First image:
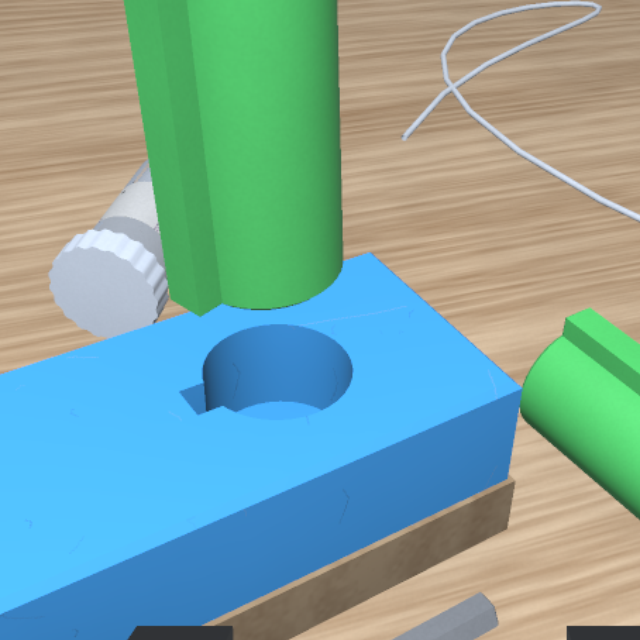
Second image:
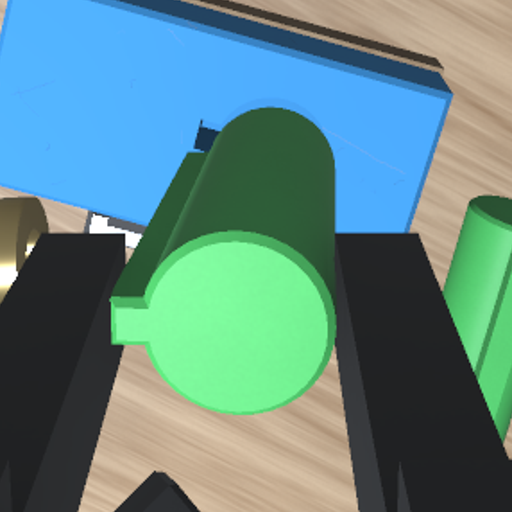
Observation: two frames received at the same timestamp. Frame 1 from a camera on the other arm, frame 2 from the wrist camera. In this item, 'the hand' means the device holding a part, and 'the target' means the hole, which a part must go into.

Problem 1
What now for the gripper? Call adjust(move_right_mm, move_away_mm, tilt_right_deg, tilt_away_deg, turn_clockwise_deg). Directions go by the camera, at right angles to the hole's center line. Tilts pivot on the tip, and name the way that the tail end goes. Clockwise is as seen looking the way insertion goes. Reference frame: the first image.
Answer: adjust(1.9, -3.1, 2, 1, 15)
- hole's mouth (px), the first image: (278, 369)
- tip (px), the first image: (264, 266)
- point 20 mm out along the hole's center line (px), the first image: (275, 285)
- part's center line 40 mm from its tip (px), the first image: (247, 57)
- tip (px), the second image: (271, 167)
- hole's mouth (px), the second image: (271, 154)
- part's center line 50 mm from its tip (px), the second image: (253, 250)
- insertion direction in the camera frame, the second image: [0.04, -0.20, 0.98]
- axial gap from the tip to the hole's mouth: 22 mm
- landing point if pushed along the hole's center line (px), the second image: (274, 140)
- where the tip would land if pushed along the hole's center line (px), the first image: (268, 359)

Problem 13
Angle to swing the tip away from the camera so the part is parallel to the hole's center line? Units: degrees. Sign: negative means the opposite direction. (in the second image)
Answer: -1
